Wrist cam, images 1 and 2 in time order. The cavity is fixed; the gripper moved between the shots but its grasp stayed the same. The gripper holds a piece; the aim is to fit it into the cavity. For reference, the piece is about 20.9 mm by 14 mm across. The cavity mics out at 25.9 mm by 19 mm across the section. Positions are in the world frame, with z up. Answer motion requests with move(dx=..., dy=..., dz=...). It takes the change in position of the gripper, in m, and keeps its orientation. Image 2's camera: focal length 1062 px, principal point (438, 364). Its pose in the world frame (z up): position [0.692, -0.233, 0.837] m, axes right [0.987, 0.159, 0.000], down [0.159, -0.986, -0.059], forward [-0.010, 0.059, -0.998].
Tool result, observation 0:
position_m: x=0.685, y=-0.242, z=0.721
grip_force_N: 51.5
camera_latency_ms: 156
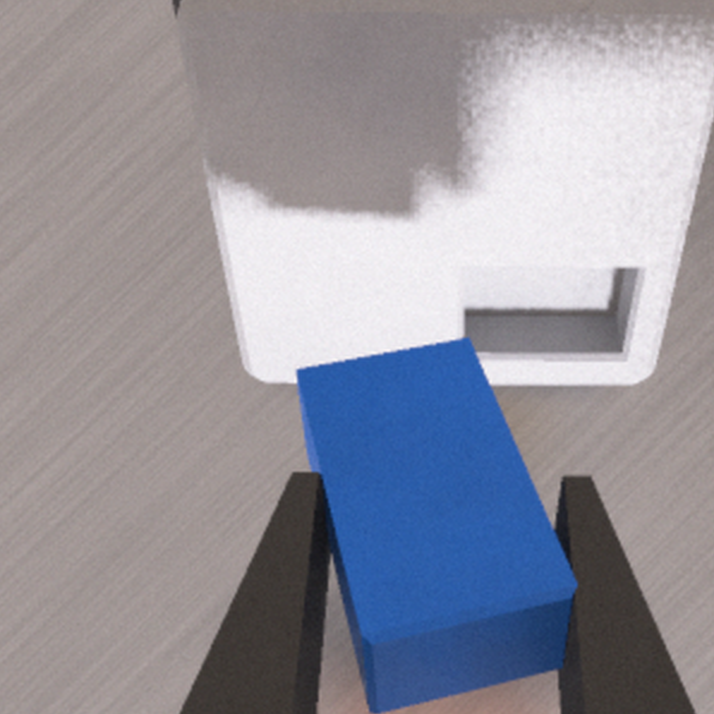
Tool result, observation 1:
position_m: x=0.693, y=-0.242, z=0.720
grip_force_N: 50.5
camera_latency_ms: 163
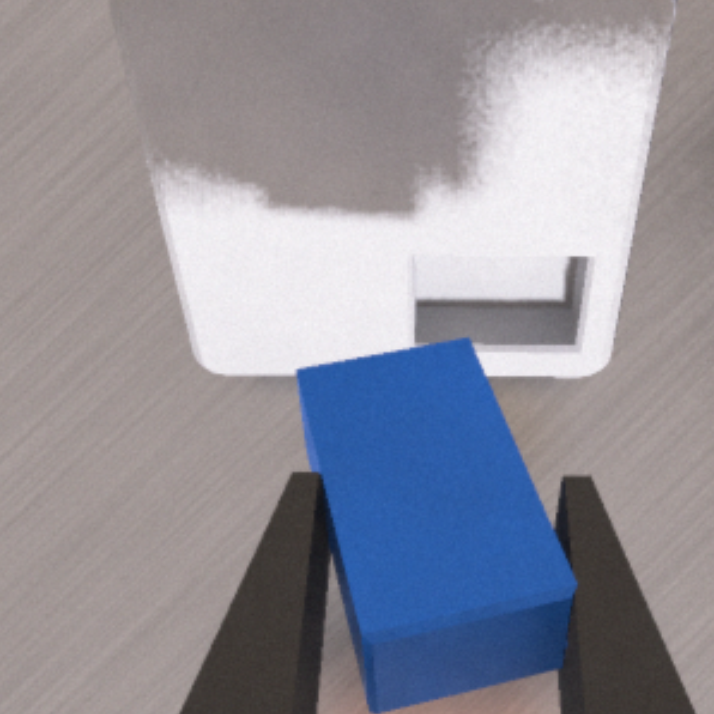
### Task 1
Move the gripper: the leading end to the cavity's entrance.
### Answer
move(dx=0.013, dy=0.016, dz=-0.033)

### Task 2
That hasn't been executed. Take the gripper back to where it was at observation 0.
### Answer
move(dx=-0.008, dy=0.000, dz=0.001)
